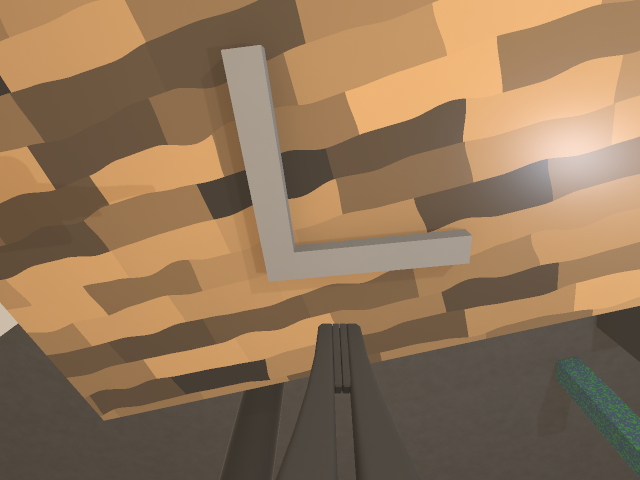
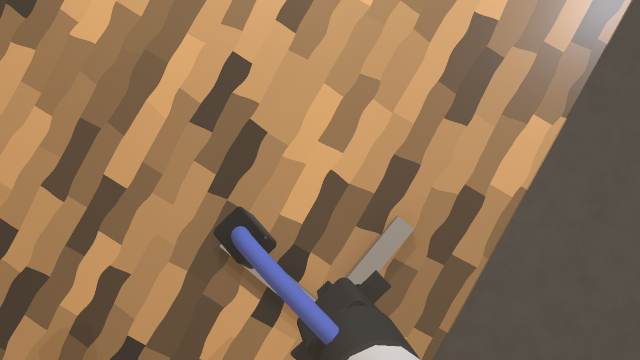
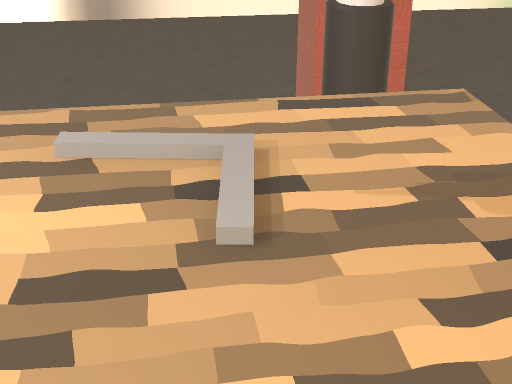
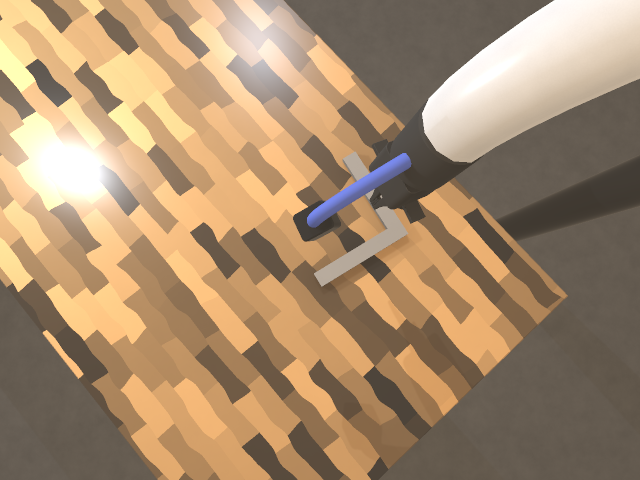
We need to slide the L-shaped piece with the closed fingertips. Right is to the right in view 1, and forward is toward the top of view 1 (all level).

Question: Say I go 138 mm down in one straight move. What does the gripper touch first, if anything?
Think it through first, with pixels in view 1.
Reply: Path of the gripper's tip: (339, 326) to (329, 205)
Height above the table: 125 mm to -14 mm
After 125 mm, a finger hits the table at (328, 213).
Answer: The table
